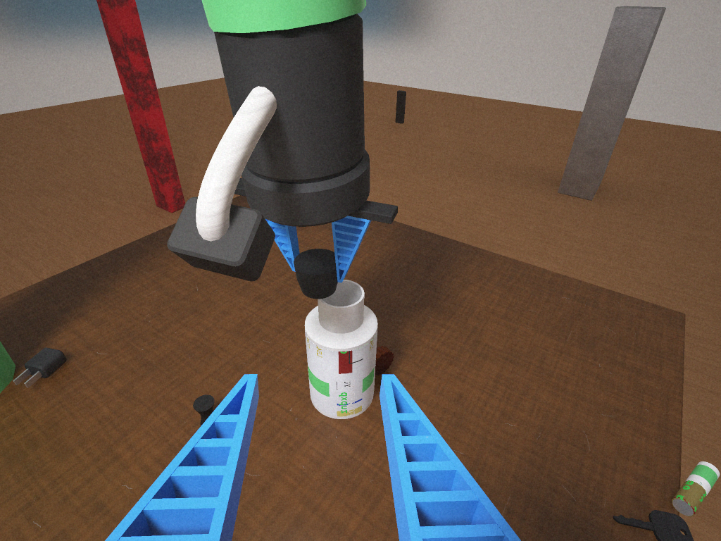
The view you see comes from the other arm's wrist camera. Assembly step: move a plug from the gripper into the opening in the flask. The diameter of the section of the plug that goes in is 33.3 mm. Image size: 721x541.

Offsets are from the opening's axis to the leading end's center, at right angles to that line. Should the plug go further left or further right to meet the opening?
right
